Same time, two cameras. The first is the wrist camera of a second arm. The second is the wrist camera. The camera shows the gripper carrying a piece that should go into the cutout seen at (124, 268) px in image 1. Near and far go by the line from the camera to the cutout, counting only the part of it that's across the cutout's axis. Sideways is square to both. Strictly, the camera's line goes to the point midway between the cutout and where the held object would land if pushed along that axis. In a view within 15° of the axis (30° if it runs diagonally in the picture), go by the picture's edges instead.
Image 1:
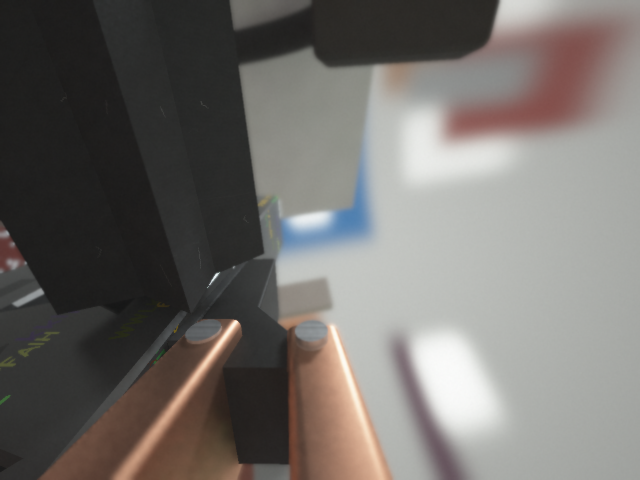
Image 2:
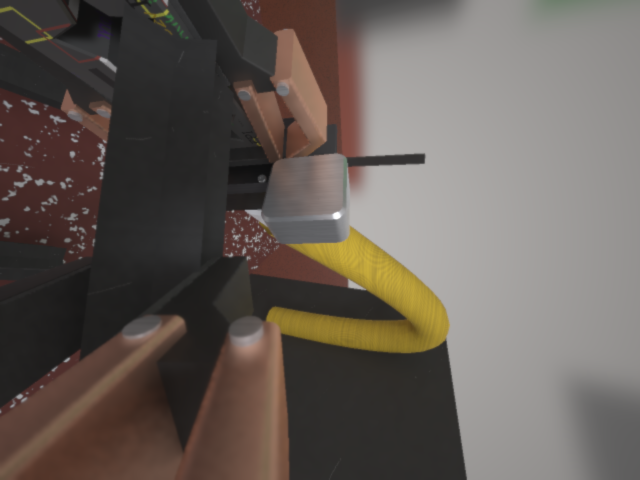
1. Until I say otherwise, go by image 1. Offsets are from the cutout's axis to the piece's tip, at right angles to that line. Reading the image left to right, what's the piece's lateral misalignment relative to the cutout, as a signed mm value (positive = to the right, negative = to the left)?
+9 mm
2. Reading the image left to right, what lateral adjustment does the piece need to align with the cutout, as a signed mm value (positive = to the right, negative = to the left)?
-9 mm
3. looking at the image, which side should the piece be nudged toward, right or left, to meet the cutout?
left
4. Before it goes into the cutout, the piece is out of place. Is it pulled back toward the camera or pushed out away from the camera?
Pulled back
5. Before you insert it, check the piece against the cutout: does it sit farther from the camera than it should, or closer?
Closer
